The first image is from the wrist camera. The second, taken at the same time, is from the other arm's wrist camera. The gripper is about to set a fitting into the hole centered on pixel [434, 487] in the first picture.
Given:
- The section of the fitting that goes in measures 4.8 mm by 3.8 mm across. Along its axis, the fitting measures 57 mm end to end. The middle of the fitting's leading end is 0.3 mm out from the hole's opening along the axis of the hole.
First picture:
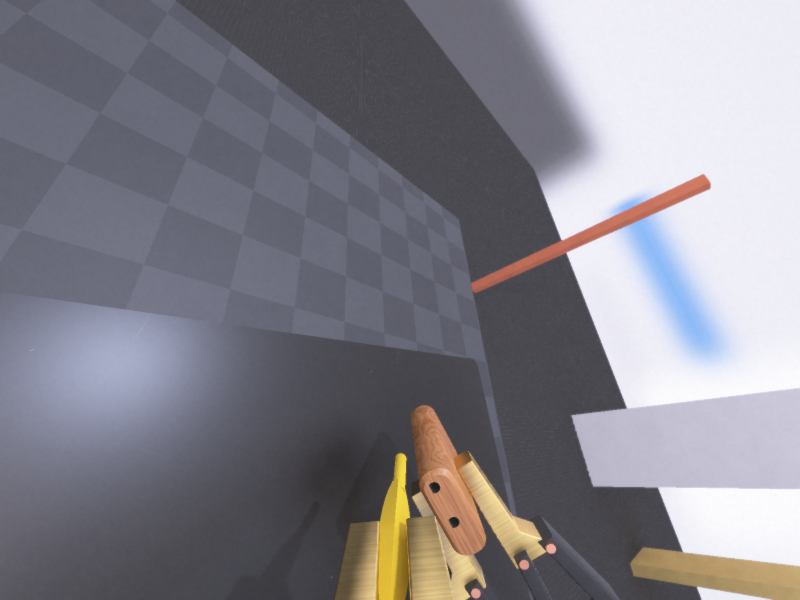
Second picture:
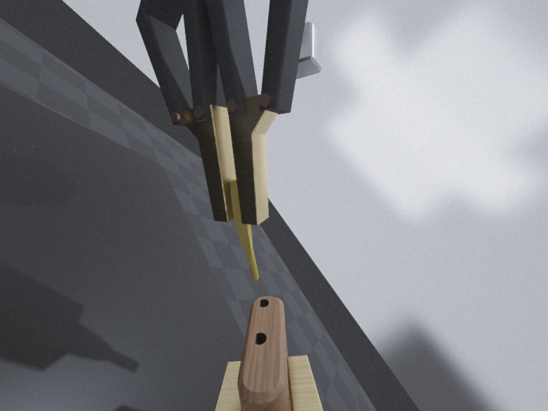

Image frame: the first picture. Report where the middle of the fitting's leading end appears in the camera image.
x=400, y=458
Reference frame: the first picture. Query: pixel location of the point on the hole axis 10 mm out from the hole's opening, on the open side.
x=437, y=505
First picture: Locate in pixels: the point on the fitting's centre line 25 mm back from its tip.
x=397, y=506
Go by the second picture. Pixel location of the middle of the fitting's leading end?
x=255, y=278
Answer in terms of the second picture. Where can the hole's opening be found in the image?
x=263, y=303
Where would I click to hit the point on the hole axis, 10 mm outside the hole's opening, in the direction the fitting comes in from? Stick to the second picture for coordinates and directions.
x=261, y=285
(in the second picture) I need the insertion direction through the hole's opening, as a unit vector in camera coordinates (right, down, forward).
[0.08, 0.96, 0.26]
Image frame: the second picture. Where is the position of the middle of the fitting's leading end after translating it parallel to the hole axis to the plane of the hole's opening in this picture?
x=255, y=278
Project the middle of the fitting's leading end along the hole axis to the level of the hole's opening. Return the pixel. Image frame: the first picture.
x=400, y=457
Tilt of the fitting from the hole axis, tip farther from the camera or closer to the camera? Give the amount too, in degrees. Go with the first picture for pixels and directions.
1° closer
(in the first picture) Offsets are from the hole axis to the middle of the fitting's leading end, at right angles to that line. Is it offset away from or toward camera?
Toward
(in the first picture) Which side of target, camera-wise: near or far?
Near.
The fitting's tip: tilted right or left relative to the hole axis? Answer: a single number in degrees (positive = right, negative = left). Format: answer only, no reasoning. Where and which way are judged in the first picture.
+5
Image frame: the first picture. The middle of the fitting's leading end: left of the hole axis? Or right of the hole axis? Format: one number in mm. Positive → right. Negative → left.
-12.8
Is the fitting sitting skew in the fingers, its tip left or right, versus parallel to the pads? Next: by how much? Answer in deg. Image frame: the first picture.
5° right
